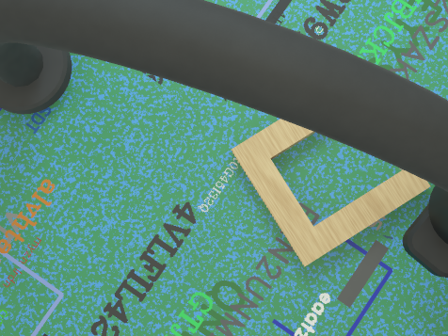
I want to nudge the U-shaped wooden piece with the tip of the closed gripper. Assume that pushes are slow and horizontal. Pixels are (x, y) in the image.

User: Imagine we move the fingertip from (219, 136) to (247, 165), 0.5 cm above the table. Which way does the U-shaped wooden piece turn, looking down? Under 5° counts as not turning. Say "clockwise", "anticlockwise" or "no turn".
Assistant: anticlockwise
